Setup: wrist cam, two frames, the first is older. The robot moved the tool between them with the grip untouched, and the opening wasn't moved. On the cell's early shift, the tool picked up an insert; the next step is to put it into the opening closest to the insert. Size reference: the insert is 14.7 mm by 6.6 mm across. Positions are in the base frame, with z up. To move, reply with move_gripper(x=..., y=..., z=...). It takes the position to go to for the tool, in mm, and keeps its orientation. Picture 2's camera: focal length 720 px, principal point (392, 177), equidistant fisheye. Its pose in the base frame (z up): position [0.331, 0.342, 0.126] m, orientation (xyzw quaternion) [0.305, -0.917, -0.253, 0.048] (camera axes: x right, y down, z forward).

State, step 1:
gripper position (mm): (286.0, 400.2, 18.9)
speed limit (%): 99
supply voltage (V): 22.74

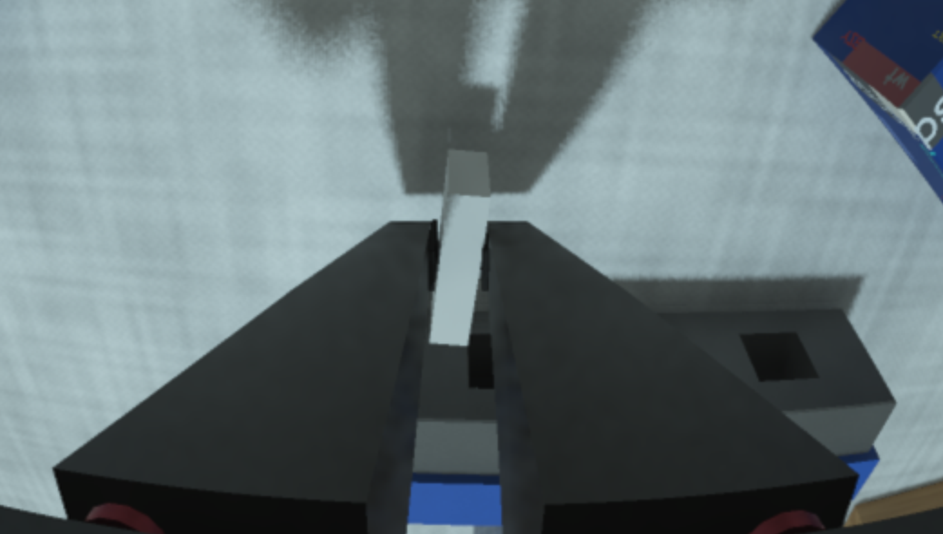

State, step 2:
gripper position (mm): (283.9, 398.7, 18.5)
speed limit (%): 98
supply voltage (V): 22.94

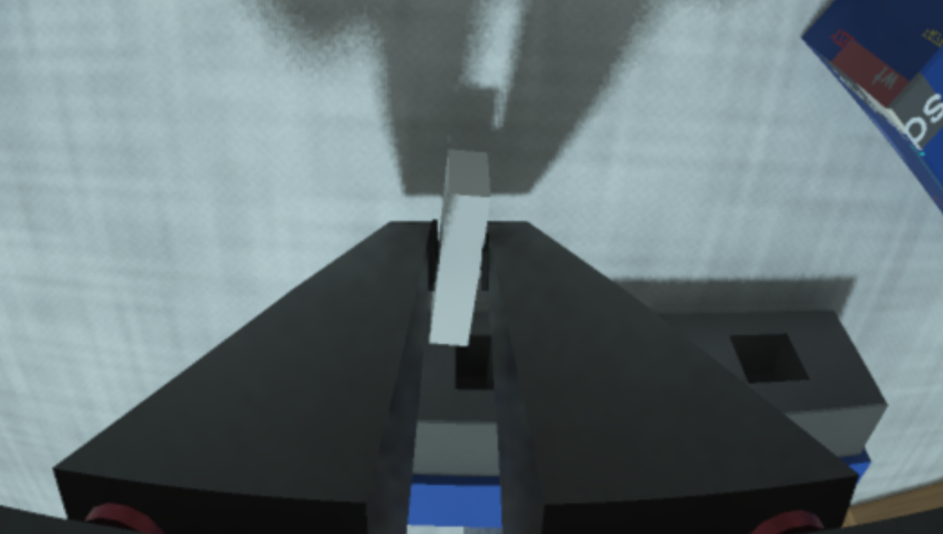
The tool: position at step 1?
(286.0, 400.2, 18.9)

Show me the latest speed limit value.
98%

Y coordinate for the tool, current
398.7 mm
